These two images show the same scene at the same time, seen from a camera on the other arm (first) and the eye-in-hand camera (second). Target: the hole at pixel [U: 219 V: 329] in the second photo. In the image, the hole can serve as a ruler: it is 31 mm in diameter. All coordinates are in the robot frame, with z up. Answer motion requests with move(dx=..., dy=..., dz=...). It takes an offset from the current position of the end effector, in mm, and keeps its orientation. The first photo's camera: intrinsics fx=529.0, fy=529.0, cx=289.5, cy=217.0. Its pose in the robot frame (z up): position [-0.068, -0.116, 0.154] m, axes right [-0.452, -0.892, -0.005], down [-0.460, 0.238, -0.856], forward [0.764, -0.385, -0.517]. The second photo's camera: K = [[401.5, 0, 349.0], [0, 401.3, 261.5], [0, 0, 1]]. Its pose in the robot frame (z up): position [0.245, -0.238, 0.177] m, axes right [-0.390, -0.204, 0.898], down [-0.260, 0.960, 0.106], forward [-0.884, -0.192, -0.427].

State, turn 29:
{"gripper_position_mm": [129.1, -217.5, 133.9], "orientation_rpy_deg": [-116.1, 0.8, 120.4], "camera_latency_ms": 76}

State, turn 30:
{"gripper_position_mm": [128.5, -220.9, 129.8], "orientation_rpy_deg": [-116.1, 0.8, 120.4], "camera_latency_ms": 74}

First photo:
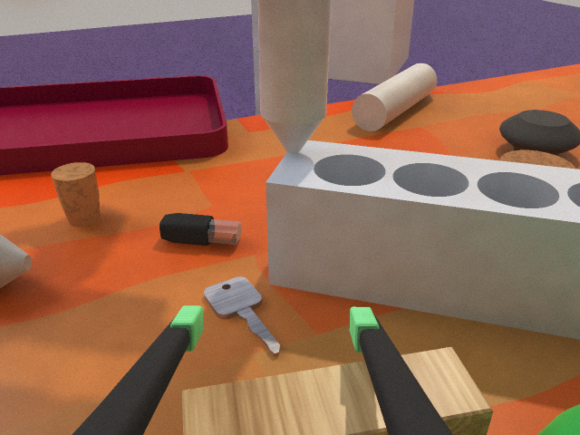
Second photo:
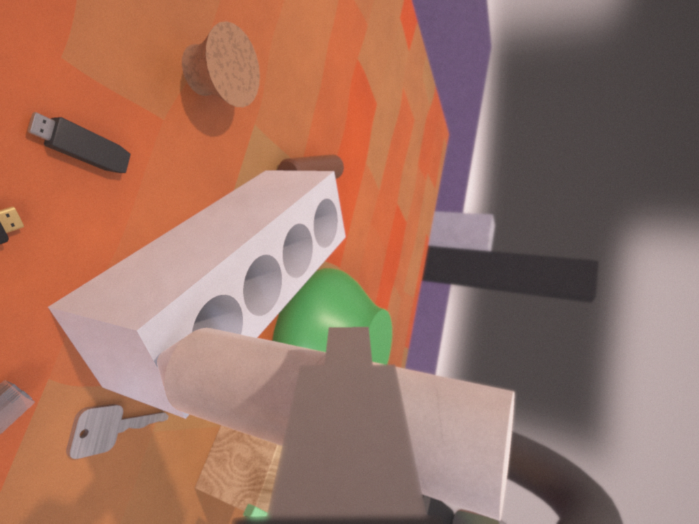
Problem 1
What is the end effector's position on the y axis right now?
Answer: -220.9
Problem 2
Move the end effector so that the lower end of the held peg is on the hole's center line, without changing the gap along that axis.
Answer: move(dx=-26.3, dy=-14.0, dz=0.0)
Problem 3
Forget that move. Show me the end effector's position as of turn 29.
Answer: [129.1, -217.5, 133.9]
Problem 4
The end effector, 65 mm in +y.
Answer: move(dx=0.0, dy=65.0, dz=0.0)
